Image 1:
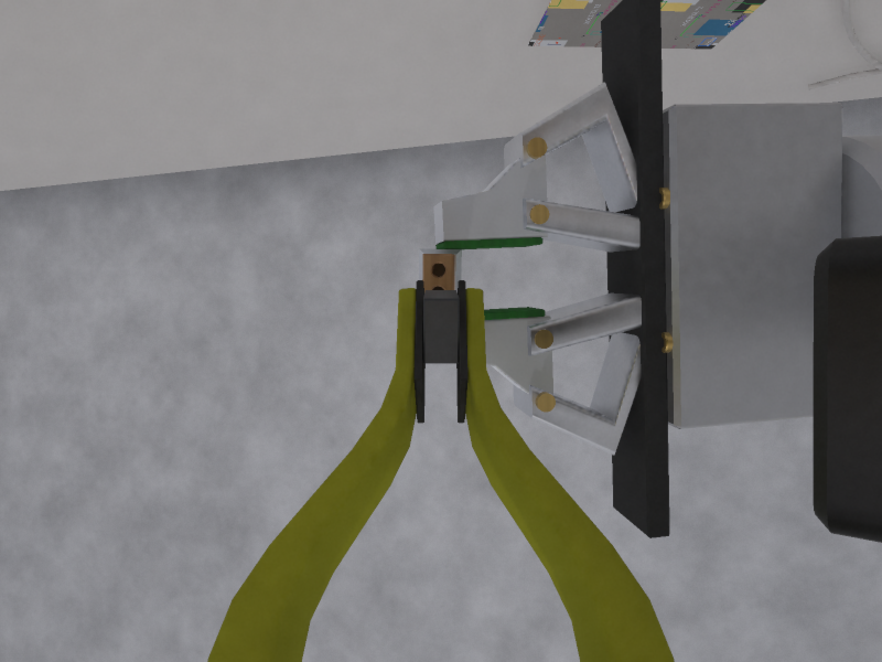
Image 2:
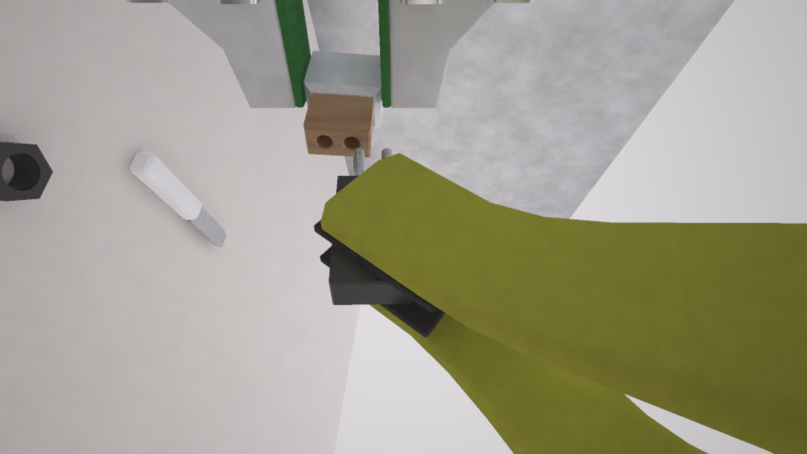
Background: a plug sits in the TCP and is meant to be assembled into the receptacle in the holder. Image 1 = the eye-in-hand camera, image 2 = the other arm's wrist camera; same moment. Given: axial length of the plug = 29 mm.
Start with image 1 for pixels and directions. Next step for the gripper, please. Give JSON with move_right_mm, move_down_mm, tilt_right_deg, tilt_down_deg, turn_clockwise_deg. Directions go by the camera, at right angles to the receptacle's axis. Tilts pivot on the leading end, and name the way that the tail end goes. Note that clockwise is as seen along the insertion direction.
{"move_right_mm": -0.5, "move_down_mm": -6.7, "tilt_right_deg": -2, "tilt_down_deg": -3, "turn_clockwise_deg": 1}
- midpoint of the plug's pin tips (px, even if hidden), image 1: [440, 312]
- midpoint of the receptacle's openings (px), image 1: [438, 281]
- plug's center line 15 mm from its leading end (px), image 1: [440, 321]
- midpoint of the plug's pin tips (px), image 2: [372, 152]
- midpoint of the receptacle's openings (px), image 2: [338, 143]
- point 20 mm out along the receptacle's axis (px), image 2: [323, 229]
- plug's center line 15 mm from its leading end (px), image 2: [372, 214]
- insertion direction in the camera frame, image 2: [0.01, -0.80, 0.61]
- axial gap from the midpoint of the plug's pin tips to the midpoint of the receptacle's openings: 2.6 mm
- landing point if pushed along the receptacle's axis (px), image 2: [373, 142]
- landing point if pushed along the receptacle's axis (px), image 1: [440, 312]
